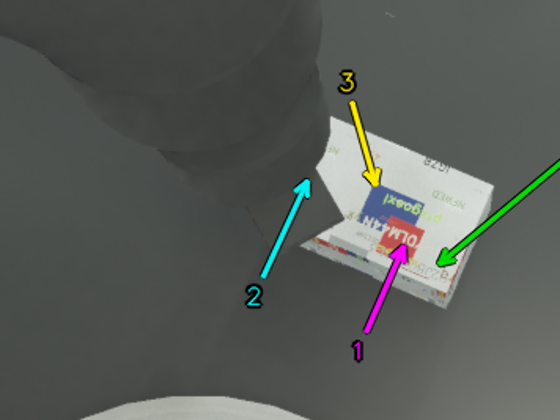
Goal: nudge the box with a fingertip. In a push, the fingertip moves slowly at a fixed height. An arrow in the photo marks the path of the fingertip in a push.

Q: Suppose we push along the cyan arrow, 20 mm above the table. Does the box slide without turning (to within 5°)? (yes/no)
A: no

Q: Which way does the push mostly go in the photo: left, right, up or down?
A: up

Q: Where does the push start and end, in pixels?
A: From [263, 276] to [307, 181]
